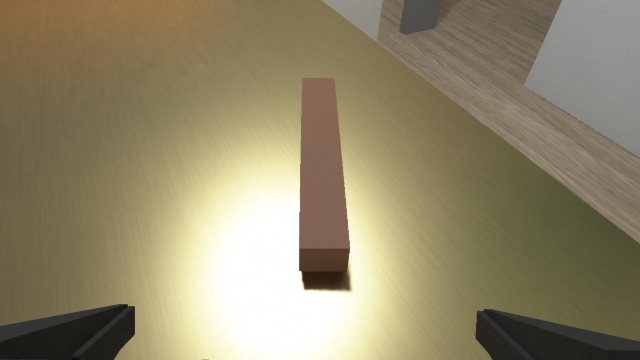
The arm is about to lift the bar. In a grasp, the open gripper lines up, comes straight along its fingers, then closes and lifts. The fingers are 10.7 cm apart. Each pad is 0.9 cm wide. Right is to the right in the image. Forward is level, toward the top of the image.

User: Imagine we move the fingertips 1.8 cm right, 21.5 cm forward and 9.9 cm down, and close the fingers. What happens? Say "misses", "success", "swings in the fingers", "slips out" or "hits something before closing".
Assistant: slips out
